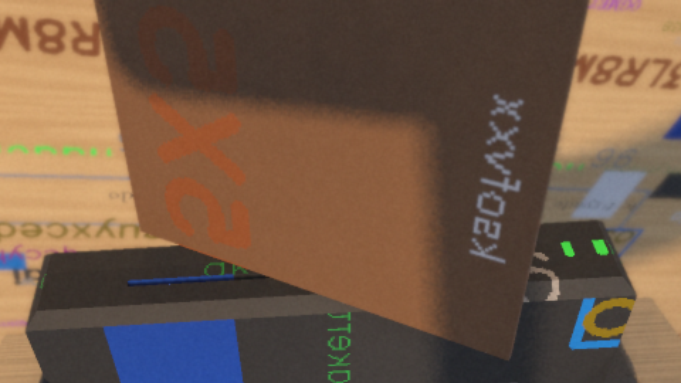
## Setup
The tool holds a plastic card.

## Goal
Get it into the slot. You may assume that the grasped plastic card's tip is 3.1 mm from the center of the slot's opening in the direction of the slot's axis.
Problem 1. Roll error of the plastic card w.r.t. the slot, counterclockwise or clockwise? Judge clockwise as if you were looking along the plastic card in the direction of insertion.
clockwise

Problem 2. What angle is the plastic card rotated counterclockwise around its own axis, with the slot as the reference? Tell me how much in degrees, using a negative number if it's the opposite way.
-33

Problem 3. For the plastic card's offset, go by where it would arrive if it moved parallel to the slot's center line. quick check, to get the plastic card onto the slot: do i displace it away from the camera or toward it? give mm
away from the camera, 6 mm

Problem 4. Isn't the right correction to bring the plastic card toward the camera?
No

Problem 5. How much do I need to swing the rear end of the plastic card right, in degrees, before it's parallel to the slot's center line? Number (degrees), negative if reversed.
-1

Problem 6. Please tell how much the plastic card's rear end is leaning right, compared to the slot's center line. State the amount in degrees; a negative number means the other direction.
1

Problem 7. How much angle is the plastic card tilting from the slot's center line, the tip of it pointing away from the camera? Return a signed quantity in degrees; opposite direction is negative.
-4

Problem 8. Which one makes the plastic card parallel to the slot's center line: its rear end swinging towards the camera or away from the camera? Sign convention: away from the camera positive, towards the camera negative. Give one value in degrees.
-4

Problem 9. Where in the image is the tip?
[306, 288]

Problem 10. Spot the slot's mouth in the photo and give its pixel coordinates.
[323, 271]

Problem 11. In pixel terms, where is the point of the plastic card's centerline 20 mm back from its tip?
[303, 149]

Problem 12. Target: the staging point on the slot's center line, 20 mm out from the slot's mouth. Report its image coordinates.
[321, 146]

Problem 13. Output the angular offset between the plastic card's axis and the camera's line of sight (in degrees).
50

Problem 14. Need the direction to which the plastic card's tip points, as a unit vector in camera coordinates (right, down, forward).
[0.04, 0.71, 0.70]

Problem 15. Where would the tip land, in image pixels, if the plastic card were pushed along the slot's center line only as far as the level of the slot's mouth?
[307, 305]

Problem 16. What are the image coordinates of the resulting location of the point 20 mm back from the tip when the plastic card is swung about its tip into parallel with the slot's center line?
[301, 156]
